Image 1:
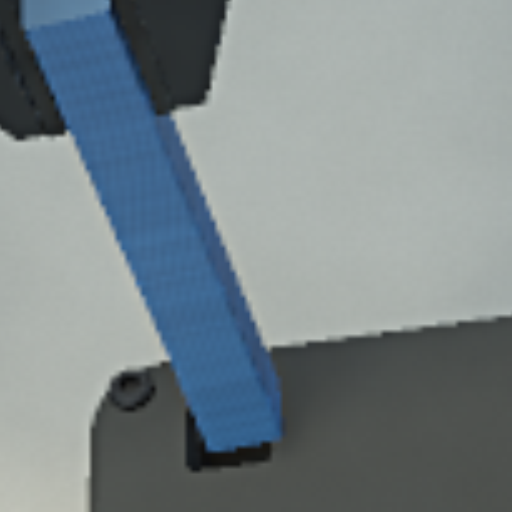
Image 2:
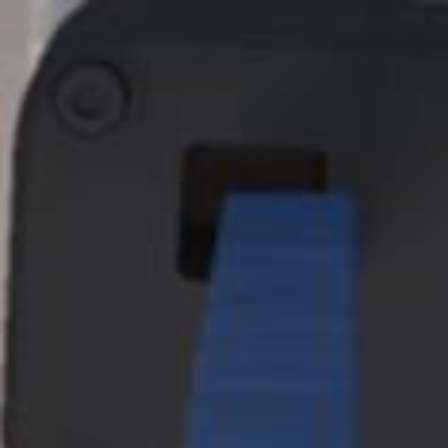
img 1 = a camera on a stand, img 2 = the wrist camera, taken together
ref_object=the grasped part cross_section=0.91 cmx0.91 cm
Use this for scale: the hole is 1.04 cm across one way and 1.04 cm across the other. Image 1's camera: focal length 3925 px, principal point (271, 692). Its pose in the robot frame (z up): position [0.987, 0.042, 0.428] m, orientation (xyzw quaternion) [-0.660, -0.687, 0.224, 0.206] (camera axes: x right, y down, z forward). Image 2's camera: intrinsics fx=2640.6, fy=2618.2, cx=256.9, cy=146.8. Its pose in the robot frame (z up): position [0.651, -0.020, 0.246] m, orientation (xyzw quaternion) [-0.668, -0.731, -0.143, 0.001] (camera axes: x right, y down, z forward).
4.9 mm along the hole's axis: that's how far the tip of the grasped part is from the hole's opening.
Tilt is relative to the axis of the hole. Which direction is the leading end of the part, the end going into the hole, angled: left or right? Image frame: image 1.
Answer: right
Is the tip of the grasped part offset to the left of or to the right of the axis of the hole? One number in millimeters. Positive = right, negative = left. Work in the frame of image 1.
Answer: 2.3
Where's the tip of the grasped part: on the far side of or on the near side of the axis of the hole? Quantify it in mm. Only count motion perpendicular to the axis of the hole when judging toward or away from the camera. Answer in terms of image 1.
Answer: near side, 2.3 mm
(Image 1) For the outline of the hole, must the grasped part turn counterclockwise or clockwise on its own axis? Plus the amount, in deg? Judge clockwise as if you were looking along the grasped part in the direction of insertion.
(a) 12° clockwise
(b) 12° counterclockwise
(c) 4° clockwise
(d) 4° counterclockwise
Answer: c
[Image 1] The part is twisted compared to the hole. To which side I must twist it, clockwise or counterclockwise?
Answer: Clockwise
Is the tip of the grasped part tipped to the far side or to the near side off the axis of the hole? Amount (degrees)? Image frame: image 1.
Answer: far side, 2°
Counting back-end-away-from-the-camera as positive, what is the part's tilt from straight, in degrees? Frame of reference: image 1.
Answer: -2 degrees
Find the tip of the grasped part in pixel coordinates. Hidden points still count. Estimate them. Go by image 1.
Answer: (243, 414)
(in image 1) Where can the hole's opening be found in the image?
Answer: (229, 432)
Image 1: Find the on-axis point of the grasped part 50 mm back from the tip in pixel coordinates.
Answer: (131, 146)
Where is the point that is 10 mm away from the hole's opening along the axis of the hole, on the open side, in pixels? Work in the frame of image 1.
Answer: (211, 379)
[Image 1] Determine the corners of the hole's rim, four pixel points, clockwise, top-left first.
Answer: (186, 404), (271, 393), (272, 461), (186, 472)
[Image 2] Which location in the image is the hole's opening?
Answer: (251, 215)
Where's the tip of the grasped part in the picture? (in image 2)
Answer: (290, 255)
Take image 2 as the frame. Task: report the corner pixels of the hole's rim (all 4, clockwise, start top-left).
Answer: (183, 140), (328, 149), (319, 288), (175, 280)
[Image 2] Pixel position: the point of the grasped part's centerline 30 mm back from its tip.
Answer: (278, 401)
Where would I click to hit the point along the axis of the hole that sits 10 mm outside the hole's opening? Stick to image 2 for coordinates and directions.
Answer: (252, 247)
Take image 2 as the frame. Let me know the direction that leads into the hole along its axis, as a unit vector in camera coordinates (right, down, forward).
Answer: [-0.01, -0.20, 0.98]
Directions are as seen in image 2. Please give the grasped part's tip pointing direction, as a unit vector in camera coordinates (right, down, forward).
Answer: [0.03, -0.25, 0.97]
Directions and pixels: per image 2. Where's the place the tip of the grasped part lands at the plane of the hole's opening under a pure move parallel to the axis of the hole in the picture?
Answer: (288, 239)
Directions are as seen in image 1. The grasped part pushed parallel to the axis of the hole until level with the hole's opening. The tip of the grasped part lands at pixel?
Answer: (252, 440)
